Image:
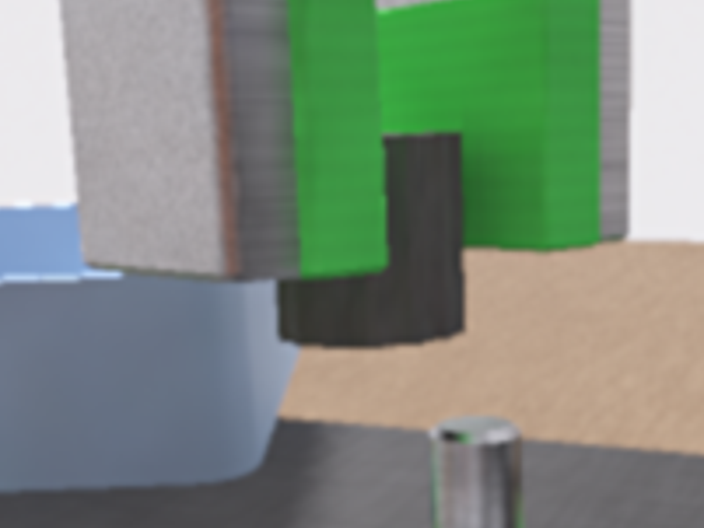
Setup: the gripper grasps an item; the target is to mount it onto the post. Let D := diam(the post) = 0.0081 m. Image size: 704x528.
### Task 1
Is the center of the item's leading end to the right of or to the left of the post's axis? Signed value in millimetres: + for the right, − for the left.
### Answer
-8.8
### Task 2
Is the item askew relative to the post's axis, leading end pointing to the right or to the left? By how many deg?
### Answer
0.0°
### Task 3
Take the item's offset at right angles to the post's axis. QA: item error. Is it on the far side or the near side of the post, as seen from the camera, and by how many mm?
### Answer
Far side, 3.7 mm
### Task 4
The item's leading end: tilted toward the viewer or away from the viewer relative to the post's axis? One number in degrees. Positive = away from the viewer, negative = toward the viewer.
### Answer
1.2
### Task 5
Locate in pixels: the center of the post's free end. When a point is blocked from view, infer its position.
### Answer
(475, 423)
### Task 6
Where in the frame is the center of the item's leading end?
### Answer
(371, 333)
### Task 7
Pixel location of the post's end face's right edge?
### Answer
(512, 422)
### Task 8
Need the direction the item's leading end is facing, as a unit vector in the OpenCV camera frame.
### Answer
[0.04, 0.97, 0.26]
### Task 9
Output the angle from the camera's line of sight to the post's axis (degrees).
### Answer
77.7°
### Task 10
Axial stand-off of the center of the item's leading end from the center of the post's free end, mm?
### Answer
7.7 mm
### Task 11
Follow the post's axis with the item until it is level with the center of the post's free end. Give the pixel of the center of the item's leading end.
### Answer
(375, 418)
